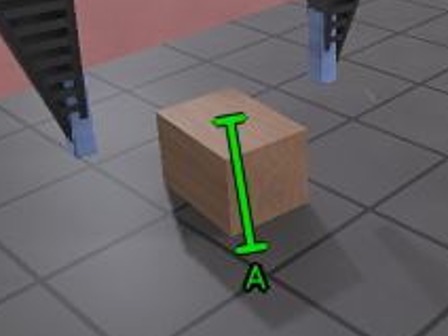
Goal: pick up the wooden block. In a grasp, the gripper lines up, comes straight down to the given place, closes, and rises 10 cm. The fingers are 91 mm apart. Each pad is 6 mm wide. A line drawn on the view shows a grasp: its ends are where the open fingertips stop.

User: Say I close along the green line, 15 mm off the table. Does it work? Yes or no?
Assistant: Yes
